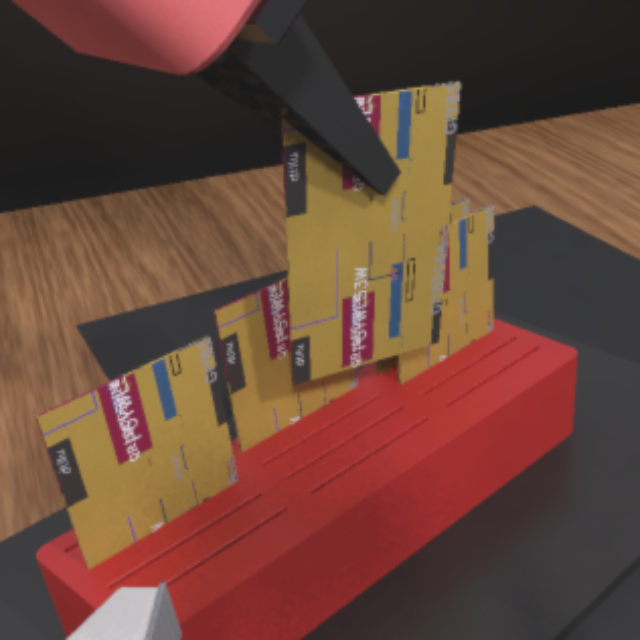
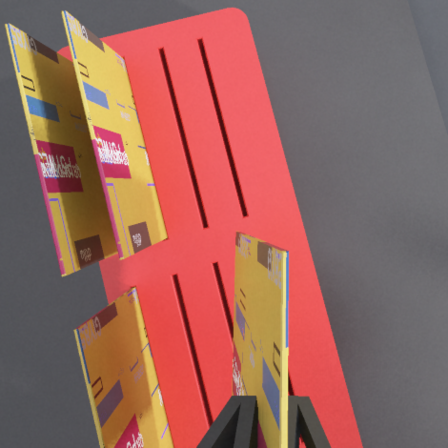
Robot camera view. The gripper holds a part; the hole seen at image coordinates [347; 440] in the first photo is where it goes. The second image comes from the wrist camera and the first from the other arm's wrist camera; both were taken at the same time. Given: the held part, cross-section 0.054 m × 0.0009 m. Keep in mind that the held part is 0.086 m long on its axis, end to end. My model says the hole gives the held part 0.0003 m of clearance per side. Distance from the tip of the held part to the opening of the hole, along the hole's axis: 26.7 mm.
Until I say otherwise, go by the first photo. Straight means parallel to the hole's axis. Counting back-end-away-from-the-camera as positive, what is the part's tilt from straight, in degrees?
-5.2 degrees
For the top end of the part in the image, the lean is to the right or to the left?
right
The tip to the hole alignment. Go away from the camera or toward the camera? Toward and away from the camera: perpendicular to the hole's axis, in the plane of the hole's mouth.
toward
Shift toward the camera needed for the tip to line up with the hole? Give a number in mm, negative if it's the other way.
3.9
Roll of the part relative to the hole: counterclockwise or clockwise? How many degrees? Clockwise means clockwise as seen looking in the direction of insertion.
clockwise, 15.7°
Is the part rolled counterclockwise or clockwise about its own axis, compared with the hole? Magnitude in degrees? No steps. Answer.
clockwise, 15.7°
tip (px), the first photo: (368, 362)
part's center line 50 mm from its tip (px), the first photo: (371, 220)
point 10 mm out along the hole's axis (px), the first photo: (345, 415)
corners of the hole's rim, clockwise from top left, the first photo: (286, 475), (400, 406), (402, 407), (289, 477)
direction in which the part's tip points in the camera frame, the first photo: [-0.07, 0.76, 0.65]
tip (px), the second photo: (234, 345)
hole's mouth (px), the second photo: (238, 358)
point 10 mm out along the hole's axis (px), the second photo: (236, 368)
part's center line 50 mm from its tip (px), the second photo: (253, 405)
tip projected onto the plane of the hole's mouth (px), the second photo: (240, 321)
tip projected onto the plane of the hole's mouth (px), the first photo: (373, 431)
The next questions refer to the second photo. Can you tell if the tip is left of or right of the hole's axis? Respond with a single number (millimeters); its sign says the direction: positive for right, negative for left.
0.4
